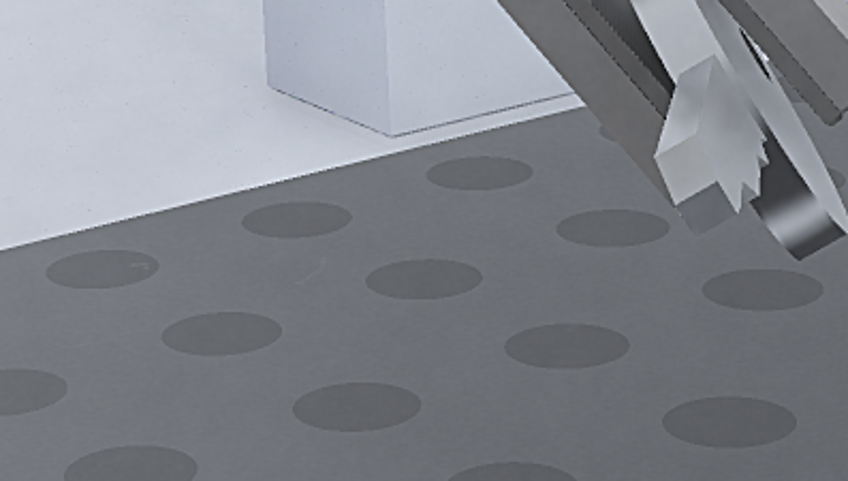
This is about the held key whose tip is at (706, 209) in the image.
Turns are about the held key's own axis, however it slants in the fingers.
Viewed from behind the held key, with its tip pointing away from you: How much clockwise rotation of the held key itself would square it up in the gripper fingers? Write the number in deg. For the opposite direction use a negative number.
10
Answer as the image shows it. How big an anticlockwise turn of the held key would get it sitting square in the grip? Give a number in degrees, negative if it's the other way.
10
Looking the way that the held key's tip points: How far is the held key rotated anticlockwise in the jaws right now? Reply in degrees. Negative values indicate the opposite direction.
10
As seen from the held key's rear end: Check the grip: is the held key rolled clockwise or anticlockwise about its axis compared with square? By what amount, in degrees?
Anticlockwise, 10 degrees
